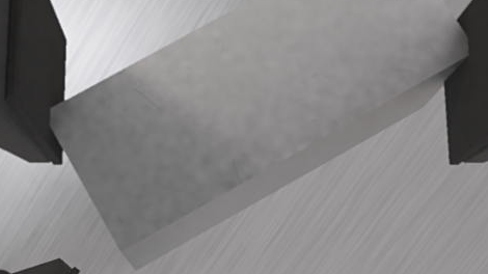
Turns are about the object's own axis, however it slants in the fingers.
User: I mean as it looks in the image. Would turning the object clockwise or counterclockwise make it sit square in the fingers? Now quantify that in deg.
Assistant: 30 degrees clockwise
